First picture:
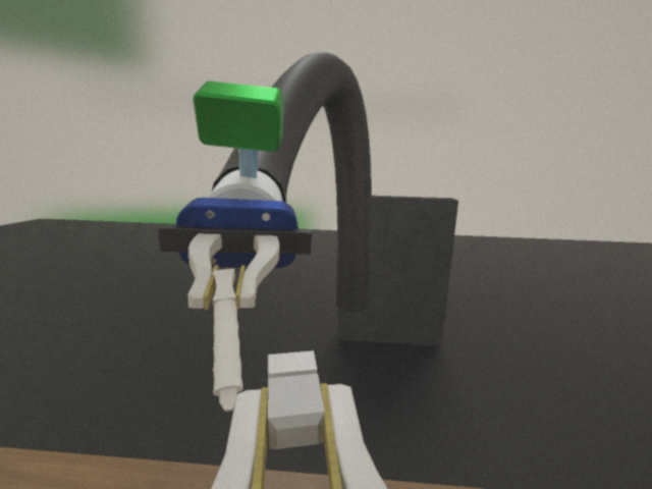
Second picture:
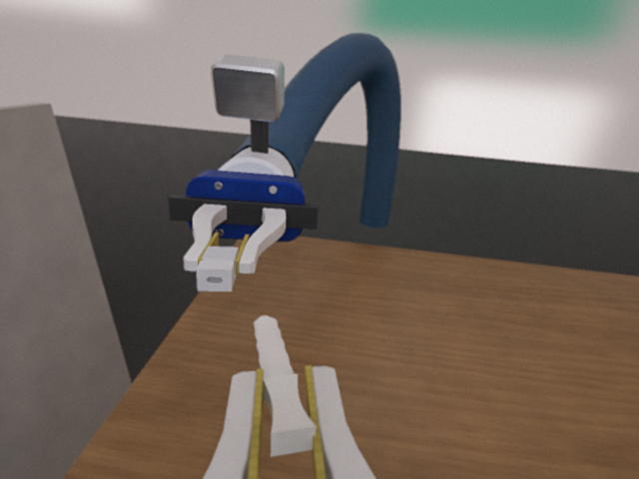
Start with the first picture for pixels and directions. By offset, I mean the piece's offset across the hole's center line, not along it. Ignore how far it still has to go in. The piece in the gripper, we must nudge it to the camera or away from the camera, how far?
To the camera, 17.2 mm.

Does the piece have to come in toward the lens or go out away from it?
in

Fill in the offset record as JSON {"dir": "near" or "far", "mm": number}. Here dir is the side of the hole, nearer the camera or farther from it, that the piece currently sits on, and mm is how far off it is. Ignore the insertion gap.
{"dir": "far", "mm": 17.2}

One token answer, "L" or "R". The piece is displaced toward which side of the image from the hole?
L

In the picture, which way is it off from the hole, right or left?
left

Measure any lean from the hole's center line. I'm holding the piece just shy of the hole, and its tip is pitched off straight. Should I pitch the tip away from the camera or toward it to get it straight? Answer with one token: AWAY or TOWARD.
TOWARD

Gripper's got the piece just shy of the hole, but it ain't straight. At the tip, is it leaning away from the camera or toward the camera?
Away

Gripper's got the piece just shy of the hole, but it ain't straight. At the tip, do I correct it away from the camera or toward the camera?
Toward

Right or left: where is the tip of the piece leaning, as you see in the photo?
right

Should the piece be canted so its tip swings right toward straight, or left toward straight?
Left
